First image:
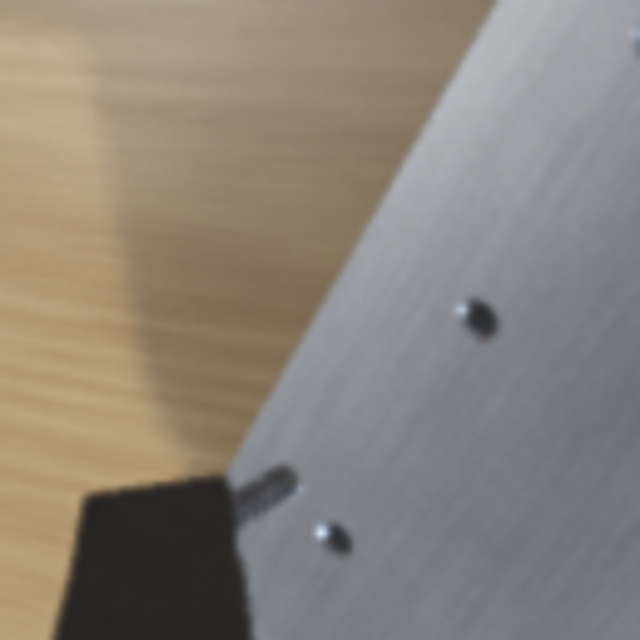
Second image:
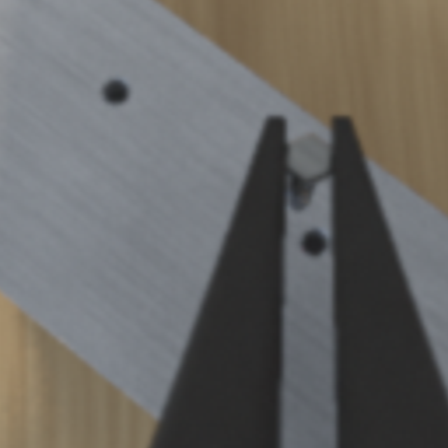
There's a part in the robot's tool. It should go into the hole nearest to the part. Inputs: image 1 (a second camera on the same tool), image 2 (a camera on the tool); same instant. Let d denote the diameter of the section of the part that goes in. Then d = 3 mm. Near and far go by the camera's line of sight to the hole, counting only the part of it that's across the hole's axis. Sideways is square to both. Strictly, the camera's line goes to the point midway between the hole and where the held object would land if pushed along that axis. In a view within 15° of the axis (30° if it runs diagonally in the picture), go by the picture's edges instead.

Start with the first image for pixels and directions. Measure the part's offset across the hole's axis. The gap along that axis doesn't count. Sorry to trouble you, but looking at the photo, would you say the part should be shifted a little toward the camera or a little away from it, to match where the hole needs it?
toward
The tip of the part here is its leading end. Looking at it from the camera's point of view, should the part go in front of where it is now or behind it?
front
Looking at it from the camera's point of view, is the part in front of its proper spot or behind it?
behind
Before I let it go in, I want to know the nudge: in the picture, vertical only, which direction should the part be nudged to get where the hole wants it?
Up
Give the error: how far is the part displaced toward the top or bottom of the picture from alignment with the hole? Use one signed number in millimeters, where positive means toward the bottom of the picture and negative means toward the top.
+1.4 mm
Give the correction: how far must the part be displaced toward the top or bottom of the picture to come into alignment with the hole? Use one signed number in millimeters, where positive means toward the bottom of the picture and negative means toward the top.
-1.4 mm
